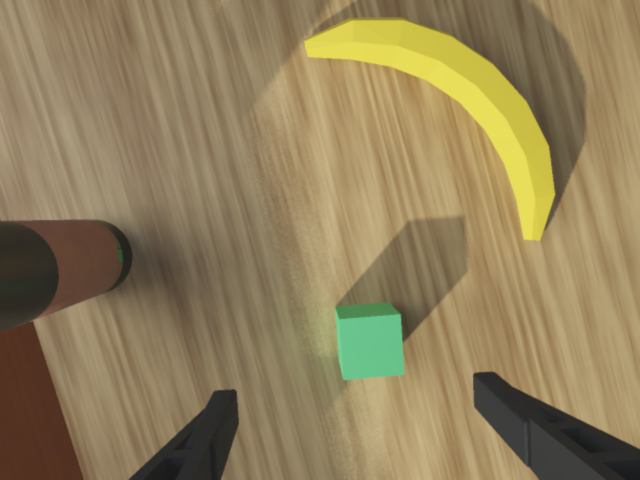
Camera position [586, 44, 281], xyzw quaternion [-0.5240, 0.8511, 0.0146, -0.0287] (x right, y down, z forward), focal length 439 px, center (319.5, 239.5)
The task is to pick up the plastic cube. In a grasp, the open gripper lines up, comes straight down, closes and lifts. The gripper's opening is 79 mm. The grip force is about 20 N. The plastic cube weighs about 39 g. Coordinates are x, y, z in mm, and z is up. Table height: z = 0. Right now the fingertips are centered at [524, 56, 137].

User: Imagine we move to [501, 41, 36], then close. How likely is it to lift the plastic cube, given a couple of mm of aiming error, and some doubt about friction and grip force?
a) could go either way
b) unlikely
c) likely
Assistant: a

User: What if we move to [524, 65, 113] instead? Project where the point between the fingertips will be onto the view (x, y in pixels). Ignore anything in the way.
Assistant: [328, 383]

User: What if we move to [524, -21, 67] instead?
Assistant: [477, 270]

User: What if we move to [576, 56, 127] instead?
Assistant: [287, 257]

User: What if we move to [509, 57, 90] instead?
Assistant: [355, 385]
